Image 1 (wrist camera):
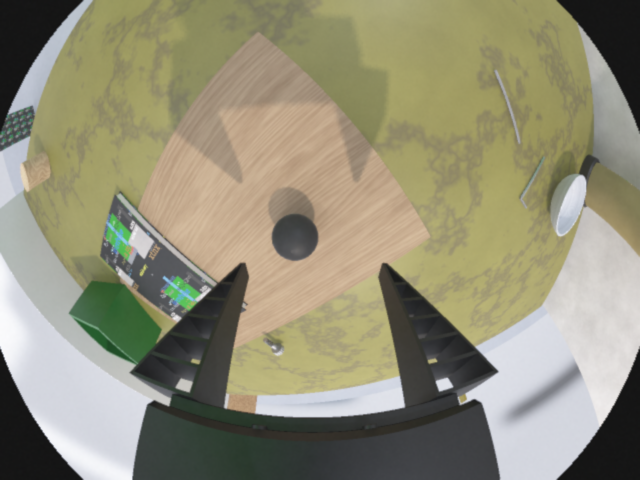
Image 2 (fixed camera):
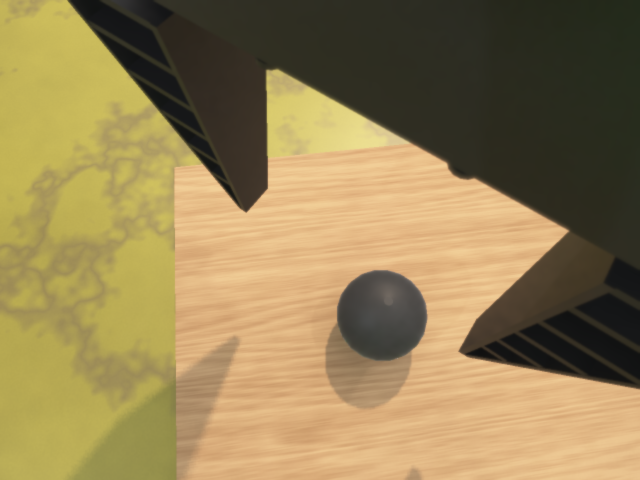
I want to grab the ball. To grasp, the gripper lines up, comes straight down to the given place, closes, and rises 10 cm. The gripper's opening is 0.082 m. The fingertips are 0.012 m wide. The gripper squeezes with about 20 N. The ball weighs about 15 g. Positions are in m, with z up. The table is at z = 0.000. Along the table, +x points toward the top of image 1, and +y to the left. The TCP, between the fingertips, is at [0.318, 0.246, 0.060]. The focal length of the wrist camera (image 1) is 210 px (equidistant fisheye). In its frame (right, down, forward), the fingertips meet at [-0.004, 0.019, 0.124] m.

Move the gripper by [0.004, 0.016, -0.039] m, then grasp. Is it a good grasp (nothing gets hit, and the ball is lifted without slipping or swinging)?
Yes

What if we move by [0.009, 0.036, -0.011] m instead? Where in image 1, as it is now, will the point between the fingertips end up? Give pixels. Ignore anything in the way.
[256, 248]

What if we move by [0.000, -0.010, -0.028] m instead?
[327, 243]

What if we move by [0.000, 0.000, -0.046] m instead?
[313, 230]

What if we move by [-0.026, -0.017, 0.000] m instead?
[338, 298]
